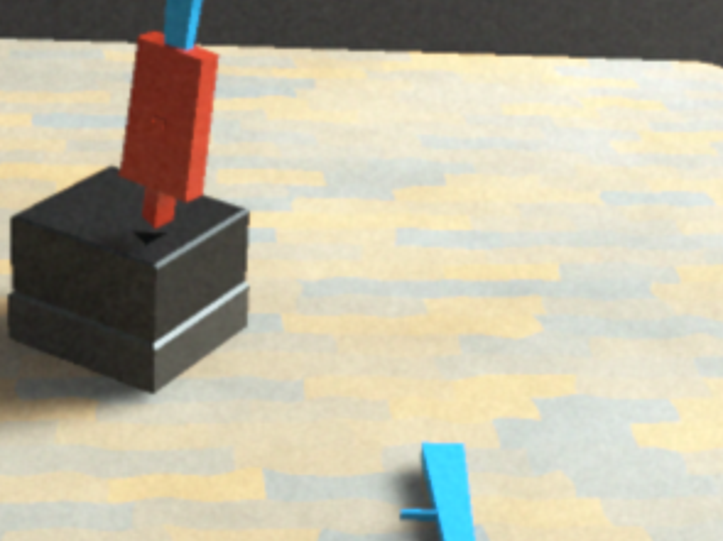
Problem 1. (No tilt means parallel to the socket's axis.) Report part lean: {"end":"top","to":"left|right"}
{"end":"top","to":"right"}
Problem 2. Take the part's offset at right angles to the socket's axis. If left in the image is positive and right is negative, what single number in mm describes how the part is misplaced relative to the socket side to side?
-1.5 mm
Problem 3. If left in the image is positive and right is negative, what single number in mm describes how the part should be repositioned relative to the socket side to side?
+1.5 mm
